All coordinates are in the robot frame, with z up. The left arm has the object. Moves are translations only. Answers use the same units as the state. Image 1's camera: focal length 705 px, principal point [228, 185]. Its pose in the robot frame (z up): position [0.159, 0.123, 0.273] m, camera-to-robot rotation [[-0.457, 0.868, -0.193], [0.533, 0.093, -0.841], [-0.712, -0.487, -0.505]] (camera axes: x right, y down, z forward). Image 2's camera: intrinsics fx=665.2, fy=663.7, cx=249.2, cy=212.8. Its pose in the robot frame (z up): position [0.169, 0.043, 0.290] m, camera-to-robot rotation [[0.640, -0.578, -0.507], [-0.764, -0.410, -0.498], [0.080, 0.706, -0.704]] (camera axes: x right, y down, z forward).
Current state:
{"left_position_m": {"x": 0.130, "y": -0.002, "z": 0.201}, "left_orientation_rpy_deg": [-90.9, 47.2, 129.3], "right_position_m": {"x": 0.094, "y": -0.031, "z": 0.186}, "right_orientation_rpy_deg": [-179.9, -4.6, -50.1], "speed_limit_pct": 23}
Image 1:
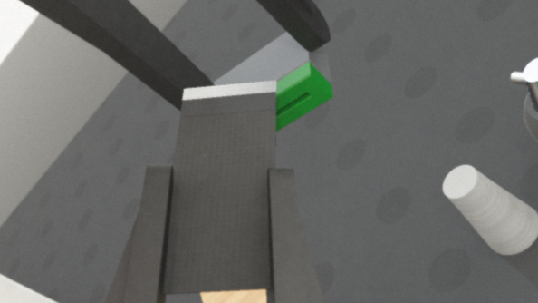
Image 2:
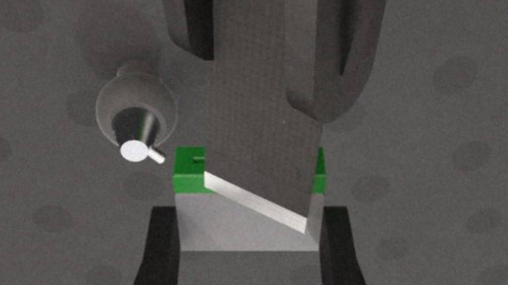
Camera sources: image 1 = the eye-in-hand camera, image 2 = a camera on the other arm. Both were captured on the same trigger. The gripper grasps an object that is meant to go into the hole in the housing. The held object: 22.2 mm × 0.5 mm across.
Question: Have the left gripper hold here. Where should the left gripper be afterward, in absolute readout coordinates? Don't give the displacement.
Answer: {"x": 0.130, "y": -0.002, "z": 0.201}
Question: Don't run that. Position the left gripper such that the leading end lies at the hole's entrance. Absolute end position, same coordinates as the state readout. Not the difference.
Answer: {"x": 0.130, "y": -0.003, "z": 0.186}
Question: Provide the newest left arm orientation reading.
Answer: [-90.9, 47.2, 129.3]
